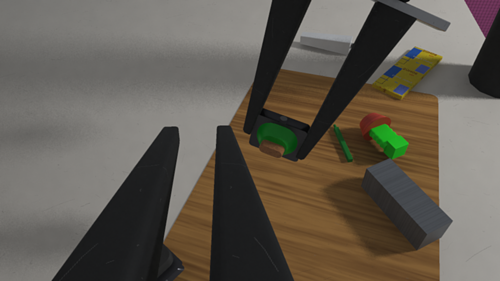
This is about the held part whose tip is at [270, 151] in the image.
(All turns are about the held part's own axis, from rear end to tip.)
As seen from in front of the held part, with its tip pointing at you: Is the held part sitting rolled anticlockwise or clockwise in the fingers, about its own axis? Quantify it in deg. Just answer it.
7 degrees anticlockwise
